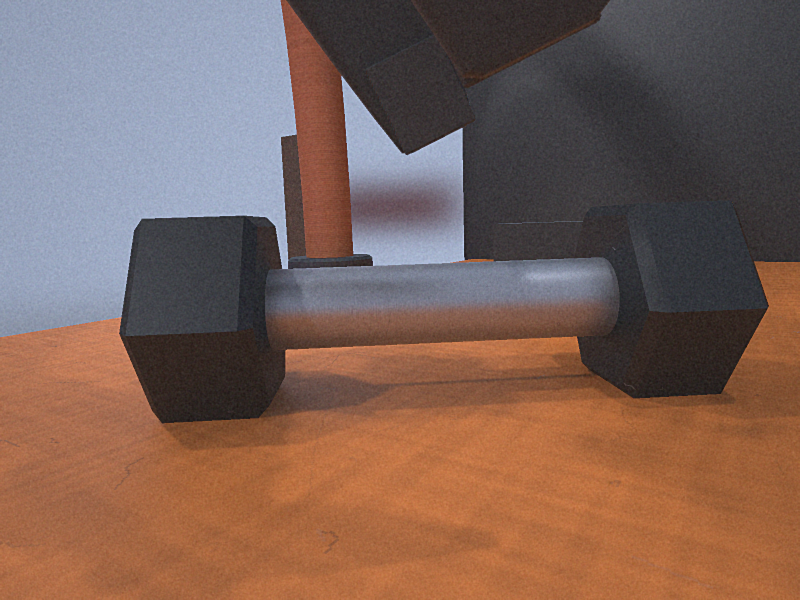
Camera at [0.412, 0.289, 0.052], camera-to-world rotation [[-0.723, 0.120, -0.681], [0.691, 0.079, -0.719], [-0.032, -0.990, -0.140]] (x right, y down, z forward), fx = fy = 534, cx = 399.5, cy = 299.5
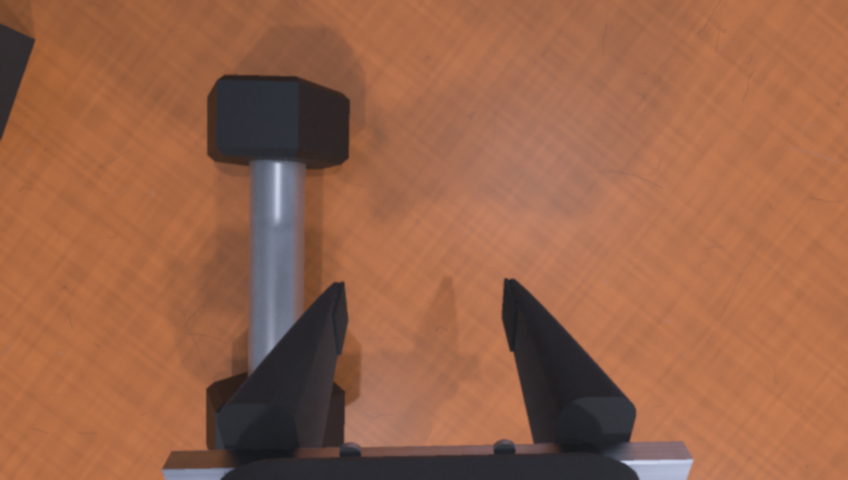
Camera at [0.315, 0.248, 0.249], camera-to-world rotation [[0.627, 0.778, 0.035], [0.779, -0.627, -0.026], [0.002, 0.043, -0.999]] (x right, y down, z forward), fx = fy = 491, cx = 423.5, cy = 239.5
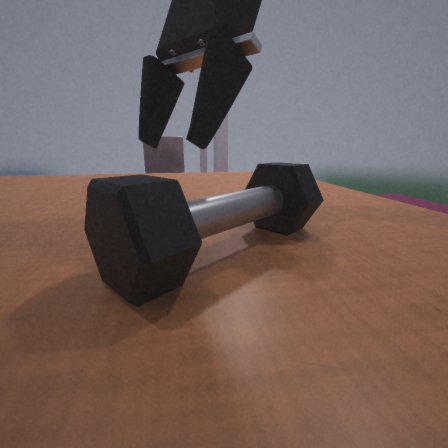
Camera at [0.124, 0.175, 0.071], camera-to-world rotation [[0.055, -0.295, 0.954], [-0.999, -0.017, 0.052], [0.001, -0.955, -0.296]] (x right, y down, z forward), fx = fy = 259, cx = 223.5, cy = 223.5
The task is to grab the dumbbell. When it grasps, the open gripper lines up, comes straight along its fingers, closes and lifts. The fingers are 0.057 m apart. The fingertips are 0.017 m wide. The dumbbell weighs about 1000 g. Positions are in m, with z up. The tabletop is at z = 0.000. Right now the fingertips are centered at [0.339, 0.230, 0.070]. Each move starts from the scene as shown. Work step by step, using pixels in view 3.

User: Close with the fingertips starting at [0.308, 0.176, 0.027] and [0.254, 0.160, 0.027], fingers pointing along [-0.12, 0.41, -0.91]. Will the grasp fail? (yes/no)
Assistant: Open fingertips: [236, 206] and [266, 231]
Their height above the table: 0.027 m
Way in: a finger hits the dumbbell at [255, 189].
Answer: yes

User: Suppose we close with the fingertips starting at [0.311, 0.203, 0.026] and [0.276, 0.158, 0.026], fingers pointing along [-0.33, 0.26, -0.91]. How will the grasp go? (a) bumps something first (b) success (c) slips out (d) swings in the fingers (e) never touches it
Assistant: Open fingertips: [199, 206] and [265, 220]
Their height above the table: 0.026 m
Way in: clear.
The fingers overlap it by 0.018 m from their tips.
Width at the pads: 0.023 m
Once gripped, the pads press on it head-on.
Weight: about 1000 g
Center of mass: [228, 211]
The pads can hold that.
Answer: b

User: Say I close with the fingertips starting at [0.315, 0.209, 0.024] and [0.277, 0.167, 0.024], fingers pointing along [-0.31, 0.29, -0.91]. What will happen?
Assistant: Open fingertips: [192, 207] and [249, 223]
Their height above the table: 0.024 m
Way in: clear.
The fingers overlap it by 0.021 m from their tips.
Width at the pads: 0.023 m
Once gripped, the pads press on it head-on.
Weight: about 1000 g
Center of mass: [228, 211]
The pads can hold that.
Answer: It's held firmly, and lifts cleanly.

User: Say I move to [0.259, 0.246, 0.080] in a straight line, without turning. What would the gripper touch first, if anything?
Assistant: Path of the gripper's tip: [169, 144] to [96, 125]
Height above the table: 0.070 m to 0.080 m
Nothing is in the way.
Answer: Nothing

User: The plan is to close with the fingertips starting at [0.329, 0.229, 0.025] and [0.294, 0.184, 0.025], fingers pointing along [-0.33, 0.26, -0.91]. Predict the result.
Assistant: Open fingertips: [171, 202] and [224, 214]
Their height above the table: 0.025 m
Way in: a finger hits the dumbbell at [240, 190].
Answer: A finger hits the dumbbell on the way in.

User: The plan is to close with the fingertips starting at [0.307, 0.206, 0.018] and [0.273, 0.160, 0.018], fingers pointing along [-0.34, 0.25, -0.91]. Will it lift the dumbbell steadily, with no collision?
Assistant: Open fingertips: [195, 218] and [261, 235]
Their height above the table: 0.018 m
Way in: clear.
The fingers overlap it by 0.028 m from their tips.
Width at the pads: 0.024 m
Once gripped, the pads press on it head-on.
Weight: about 1000 g
Center of mass: [228, 211]
The pads can hold that.
Answer: Yes
